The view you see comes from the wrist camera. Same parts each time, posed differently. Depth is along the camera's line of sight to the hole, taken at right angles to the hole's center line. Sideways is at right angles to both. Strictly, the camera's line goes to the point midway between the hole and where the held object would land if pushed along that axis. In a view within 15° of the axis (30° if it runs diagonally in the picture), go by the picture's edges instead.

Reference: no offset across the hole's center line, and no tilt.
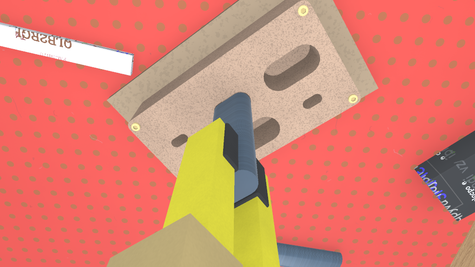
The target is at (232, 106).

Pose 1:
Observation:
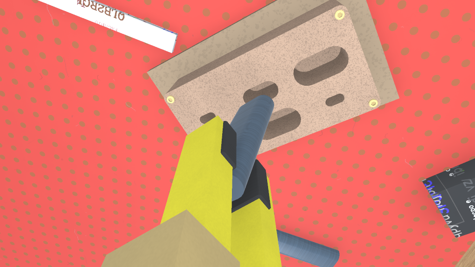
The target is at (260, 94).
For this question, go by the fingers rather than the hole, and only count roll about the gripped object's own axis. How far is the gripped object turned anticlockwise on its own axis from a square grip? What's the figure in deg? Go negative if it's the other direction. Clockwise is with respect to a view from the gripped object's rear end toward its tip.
2

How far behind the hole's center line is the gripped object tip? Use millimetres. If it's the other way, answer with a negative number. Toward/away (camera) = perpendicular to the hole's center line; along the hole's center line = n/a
1

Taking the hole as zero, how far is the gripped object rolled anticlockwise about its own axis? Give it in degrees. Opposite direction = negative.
8

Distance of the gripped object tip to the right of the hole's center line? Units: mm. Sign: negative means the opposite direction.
-2

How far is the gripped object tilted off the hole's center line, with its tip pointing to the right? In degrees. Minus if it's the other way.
7

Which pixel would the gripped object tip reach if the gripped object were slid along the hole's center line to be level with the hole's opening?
(257, 95)

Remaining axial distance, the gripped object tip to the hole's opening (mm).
26 mm

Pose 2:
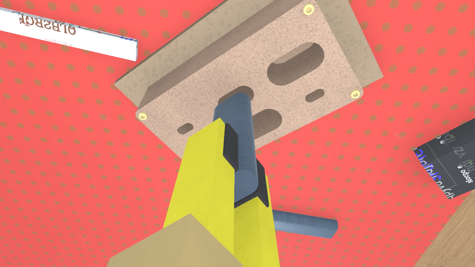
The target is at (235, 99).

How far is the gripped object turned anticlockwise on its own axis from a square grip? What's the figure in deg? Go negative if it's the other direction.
0

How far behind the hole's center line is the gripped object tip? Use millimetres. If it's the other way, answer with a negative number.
1

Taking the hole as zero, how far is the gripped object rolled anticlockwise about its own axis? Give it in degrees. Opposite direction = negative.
0

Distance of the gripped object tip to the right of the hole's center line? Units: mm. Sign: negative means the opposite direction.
-2

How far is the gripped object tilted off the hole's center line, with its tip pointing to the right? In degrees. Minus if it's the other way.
-1

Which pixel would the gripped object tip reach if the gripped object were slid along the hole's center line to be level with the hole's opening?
(232, 100)

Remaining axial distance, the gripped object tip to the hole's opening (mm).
8 mm

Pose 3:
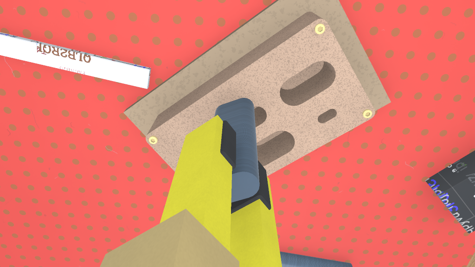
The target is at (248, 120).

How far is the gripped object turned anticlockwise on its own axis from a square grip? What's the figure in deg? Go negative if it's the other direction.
-15

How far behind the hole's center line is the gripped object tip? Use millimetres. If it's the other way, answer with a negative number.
-8

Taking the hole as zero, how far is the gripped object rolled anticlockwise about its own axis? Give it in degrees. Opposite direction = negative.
-15

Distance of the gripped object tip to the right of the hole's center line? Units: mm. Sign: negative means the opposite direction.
-9

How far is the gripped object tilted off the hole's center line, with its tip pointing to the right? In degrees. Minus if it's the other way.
1

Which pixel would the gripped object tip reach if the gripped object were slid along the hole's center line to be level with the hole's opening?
(234, 110)

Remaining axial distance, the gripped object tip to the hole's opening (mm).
0 mm

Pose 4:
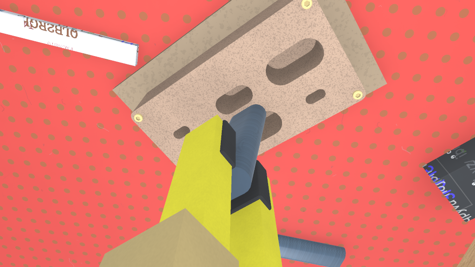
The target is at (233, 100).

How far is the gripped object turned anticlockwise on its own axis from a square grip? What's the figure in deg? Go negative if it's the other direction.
0

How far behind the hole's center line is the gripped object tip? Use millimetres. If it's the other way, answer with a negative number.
12

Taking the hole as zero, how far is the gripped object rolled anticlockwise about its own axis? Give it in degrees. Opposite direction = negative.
0

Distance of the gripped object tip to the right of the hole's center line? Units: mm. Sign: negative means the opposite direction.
11

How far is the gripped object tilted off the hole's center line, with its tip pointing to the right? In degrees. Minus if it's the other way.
6

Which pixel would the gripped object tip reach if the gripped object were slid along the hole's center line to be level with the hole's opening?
(248, 117)

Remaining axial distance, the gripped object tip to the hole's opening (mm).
3 mm

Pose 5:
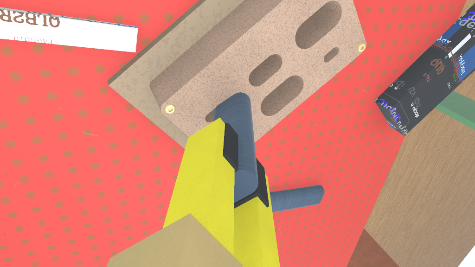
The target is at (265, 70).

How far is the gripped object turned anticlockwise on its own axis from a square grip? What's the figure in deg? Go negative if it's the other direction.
0

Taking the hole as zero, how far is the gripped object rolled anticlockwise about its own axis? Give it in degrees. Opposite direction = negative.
0

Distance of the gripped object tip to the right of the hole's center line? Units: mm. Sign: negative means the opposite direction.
-33

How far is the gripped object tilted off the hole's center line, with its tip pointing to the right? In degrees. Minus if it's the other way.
13

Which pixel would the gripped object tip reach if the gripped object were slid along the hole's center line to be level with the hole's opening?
(229, 103)

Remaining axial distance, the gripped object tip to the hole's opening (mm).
5 mm

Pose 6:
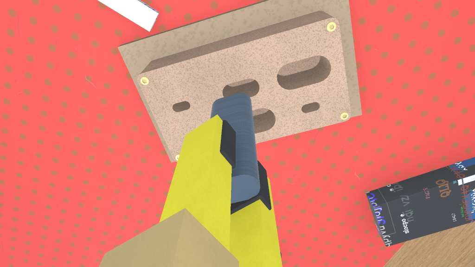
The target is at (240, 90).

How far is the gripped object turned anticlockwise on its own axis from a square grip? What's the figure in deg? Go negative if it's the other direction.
-18

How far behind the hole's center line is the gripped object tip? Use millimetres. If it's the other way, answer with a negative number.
3

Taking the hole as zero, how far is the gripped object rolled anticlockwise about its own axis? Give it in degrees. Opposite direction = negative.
1

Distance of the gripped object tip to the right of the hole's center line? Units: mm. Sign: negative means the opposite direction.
-6

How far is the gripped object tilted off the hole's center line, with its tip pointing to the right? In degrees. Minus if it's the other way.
0

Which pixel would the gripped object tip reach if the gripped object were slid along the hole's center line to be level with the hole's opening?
(232, 93)

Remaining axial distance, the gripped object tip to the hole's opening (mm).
21 mm

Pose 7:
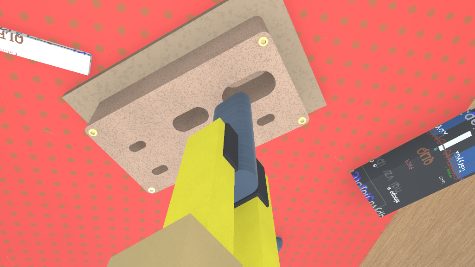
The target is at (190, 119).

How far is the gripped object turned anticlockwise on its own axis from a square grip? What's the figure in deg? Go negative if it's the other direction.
0

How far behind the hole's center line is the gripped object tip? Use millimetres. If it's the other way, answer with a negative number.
-14

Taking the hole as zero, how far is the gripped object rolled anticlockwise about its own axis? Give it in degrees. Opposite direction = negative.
7

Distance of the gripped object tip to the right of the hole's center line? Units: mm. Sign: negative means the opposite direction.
29

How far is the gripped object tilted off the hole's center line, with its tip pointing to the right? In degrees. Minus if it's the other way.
5

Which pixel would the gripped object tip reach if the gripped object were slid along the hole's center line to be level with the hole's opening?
(231, 102)

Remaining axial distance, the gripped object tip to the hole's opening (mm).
6 mm
